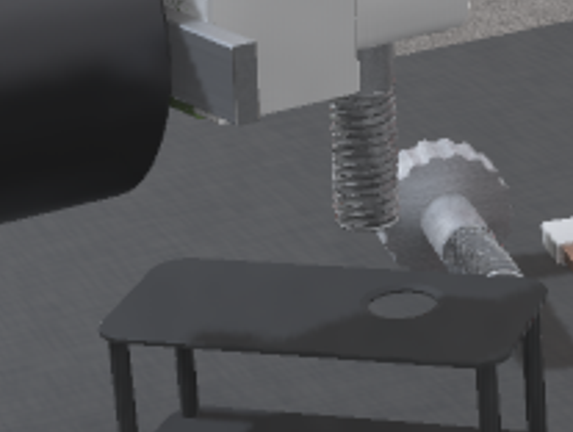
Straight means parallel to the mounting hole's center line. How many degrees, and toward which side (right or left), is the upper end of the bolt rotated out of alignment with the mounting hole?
2° to the right
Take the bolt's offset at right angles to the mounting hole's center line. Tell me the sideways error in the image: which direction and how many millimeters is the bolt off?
Left, 7 mm
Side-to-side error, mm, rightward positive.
-7 mm
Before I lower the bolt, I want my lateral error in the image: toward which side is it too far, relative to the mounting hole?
The left.
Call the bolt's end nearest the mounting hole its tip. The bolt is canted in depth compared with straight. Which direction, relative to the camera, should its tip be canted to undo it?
Toward the camera
